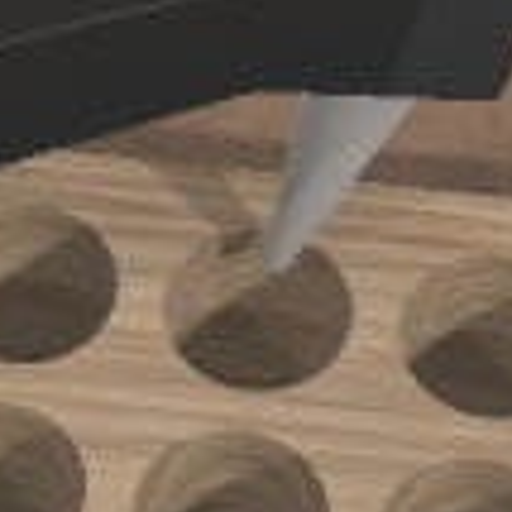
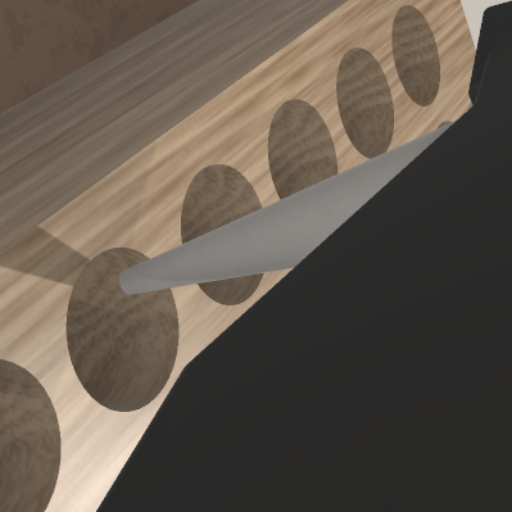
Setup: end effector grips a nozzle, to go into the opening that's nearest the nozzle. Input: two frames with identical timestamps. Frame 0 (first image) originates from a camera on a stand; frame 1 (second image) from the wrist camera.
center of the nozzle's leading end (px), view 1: (276, 258)
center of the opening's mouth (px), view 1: (257, 309)
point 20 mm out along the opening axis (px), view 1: (266, 173)
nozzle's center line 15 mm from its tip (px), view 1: (326, 154)
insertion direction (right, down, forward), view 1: [0.03, 0.53, 0.85]
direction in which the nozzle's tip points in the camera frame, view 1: [-0.20, 0.54, 0.82]
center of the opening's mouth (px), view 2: (126, 328)
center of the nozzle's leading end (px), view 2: (126, 282)
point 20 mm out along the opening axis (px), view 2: (303, 306)
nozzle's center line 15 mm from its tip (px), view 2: (268, 240)
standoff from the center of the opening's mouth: 1.3 mm
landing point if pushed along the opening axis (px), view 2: (114, 284)
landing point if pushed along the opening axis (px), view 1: (275, 267)
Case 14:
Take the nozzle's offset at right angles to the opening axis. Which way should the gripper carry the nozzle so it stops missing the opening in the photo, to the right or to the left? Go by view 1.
It should carry it to the left.
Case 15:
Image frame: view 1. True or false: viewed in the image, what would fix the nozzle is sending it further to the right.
False
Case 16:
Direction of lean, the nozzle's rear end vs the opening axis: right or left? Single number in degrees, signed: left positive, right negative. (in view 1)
-13
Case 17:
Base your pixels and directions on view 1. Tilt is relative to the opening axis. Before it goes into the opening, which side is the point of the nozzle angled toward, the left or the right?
It's angled toward the left.
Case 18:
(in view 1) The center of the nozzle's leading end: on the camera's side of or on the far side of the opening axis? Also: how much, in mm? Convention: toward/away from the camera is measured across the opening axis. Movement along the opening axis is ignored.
4.3 mm to the far side
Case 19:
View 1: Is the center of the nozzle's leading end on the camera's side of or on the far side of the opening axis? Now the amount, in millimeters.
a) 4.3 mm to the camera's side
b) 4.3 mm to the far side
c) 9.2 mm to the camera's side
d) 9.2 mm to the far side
b
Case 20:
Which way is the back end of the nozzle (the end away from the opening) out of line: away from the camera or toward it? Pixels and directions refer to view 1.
Away from the camera
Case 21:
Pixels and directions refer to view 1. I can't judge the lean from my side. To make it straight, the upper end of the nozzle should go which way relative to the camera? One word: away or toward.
toward
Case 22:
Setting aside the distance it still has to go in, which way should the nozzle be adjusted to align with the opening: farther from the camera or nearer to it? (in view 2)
Farther
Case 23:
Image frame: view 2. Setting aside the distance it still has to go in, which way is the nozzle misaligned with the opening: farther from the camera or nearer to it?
Nearer
